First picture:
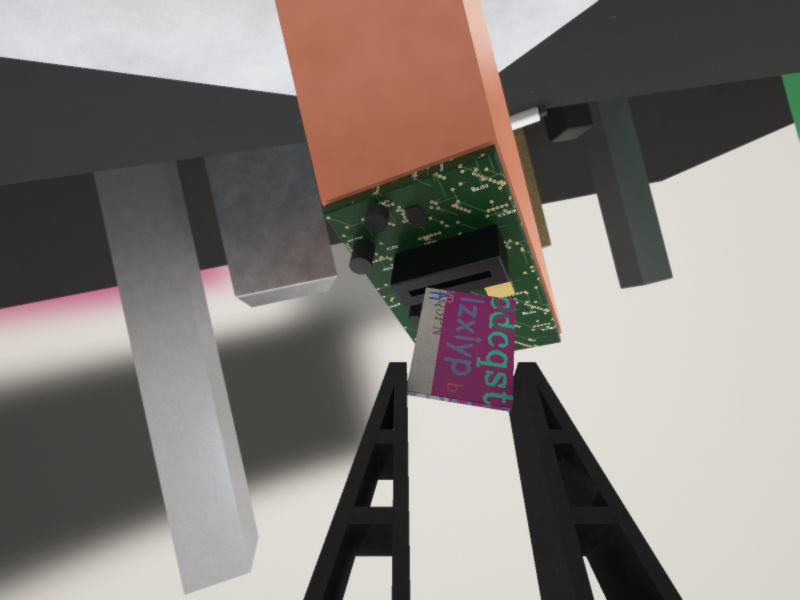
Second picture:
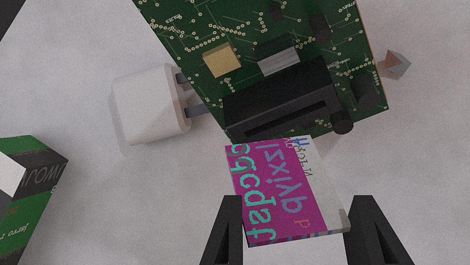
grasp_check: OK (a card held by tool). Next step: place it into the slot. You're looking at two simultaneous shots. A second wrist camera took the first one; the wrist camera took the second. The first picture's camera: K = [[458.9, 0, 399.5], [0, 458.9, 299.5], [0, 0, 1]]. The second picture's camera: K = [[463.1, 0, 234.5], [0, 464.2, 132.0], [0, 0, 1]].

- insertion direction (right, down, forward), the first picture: [0.09, -0.74, 0.67]
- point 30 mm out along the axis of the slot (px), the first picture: [446, 373]

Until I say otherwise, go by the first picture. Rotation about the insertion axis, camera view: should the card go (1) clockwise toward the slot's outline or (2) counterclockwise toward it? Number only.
2

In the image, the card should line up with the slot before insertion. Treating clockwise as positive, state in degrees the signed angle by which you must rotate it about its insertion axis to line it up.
-25°
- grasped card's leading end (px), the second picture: [267, 142]
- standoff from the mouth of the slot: 0.62 cm
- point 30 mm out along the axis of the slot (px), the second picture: [305, 204]
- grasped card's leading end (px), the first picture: [470, 295]
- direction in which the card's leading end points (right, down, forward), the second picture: [-0.18, -0.65, 0.74]
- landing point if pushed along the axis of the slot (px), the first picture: [469, 279]
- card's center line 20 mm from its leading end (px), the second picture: [286, 197]
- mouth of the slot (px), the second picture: [284, 119]
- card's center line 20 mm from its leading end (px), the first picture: [463, 357]

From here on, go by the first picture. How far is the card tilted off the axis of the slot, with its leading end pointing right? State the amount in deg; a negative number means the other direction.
5

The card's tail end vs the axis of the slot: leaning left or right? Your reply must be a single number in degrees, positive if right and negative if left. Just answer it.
-5
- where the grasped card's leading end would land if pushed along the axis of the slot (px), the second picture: [264, 127]

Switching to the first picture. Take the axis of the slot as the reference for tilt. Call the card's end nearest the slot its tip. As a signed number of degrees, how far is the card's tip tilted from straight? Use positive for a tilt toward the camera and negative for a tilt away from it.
+2°
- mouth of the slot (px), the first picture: [448, 284]
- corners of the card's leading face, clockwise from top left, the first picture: [426, 287], [515, 299], [514, 304], [425, 292]

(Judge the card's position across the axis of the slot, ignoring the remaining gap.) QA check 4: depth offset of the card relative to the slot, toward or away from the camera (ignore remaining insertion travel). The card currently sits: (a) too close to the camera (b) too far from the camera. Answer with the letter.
a

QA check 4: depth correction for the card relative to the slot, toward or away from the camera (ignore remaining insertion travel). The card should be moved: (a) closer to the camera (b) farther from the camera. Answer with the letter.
b
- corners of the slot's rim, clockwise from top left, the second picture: [243, 132], [324, 99], [326, 105], [247, 137]

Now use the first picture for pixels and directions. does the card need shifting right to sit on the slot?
no
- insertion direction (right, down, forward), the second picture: [-0.09, -0.69, 0.72]
